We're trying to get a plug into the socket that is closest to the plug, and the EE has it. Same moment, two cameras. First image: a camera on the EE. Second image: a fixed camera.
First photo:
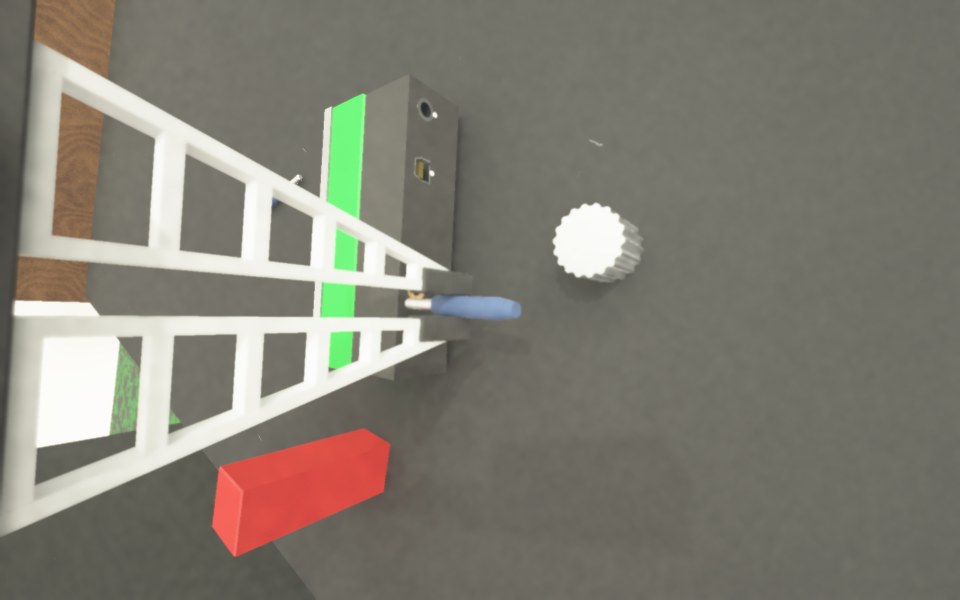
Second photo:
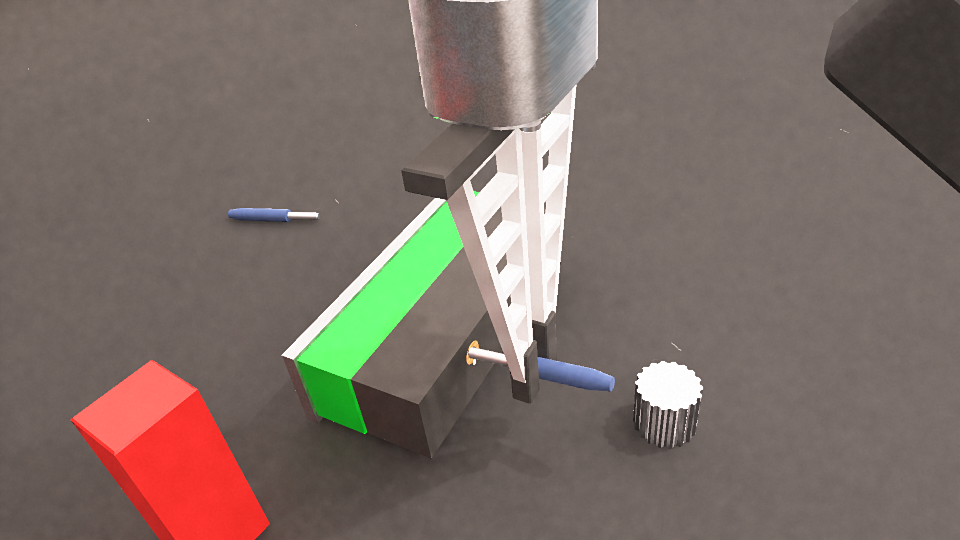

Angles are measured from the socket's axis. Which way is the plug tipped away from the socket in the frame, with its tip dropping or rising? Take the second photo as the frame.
dropping

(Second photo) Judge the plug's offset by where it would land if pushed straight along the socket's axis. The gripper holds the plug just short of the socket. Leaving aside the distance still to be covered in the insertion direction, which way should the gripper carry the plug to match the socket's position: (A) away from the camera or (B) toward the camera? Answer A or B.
A

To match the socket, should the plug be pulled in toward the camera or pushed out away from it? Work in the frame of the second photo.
Pushed out

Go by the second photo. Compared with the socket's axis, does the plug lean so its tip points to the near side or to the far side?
far side

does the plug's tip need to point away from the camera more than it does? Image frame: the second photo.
no
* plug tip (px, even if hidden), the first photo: (408, 303)
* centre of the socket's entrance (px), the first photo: (416, 290)
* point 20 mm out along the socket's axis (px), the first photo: (453, 290)
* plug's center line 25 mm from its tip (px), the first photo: (451, 306)
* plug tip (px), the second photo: (470, 352)
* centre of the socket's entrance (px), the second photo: (472, 352)
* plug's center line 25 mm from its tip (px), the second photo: (532, 366)
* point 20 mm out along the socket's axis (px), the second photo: (521, 367)
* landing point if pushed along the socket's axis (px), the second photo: (463, 350)
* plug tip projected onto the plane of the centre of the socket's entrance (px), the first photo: (403, 303)
